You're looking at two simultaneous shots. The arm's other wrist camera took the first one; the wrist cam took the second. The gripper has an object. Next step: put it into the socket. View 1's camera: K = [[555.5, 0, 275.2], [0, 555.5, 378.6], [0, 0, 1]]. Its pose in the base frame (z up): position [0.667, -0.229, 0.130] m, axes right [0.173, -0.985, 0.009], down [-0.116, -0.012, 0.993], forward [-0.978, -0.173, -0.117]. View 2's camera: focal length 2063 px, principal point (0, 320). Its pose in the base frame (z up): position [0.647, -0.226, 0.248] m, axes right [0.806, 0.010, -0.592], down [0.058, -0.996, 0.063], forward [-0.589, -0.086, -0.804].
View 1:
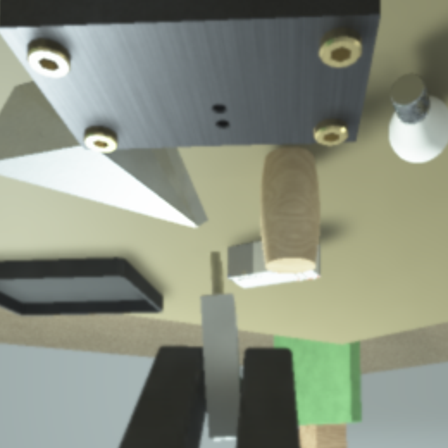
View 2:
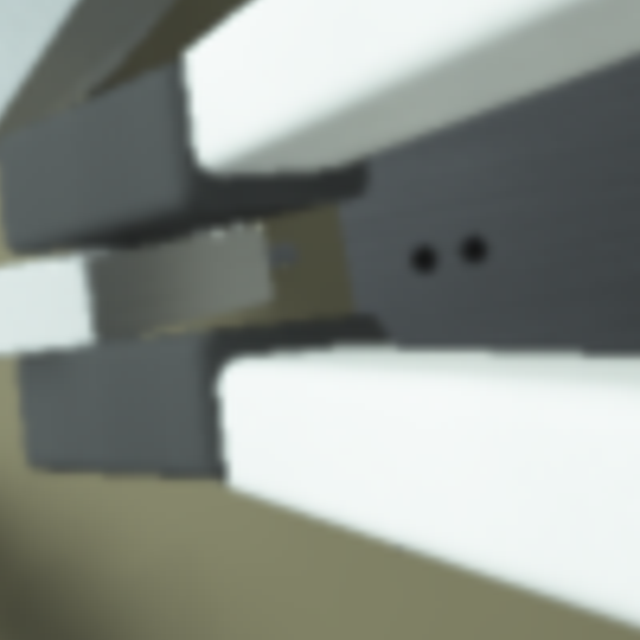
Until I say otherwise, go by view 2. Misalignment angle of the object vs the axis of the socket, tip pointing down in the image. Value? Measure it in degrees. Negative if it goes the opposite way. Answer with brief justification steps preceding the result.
Tip at (260, 258)
30 mm back along its center line: (66, 301)
If it were straight, that would be at (59, 274)
The difference has a component of 27.2 px down in the image
At about 13.67 px/mm, that's 27.2 / 13.67 = 2.0 mm
Its tail end leans asin(2.0 / 30) = 4° that way, so its tip points up in the image
=> -4

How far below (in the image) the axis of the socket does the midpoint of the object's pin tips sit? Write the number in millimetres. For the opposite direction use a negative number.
-1.2

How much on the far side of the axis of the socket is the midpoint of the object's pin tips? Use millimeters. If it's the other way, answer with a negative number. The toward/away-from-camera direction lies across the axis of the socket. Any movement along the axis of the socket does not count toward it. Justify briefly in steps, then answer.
View 2: tip at (260, 258), socket at (449, 255)
View 1: tip at (216, 257), socket at (221, 116)
Let g be the gap along the axis, d the offset away from view 2's camera, and s the offset downward in view 2
s ≈ -1.2 mm
In view 2 it looks 15.6 mm out along the axis: 0.41 g + 0.91 d + 0.01 s = 15.6
In view 1 it looks 25.0 mm out along the axis: 0.85 g + 0.53 d - 0.02 s = 25.0
Solving: g = 26.0 mm, d = 5.4 mm
=> 5.4
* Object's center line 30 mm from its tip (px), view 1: (226, 410)
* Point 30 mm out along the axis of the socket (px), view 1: (221, 268)
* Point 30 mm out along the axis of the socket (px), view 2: (296, 269)
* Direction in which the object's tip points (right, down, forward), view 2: [0.58, -0.13, 0.81]
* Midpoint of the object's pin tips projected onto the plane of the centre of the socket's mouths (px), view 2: (394, 247)
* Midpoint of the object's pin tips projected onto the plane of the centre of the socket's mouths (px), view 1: (216, 132)

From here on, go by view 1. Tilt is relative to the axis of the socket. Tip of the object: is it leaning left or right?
Left.

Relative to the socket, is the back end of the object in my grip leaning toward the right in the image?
Yes
